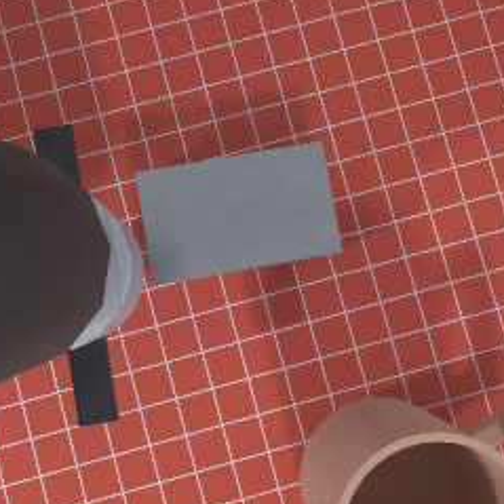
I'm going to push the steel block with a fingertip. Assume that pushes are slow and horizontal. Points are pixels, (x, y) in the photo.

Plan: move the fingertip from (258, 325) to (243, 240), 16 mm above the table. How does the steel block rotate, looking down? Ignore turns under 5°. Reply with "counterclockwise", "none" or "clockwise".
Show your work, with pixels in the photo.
In the photo, it goes mostly up.
The center of mass is at (237, 215).
The push's line passes through the center of mass.
Pushing up, through the center of mass, slides it with almost no turn.
Answer: none
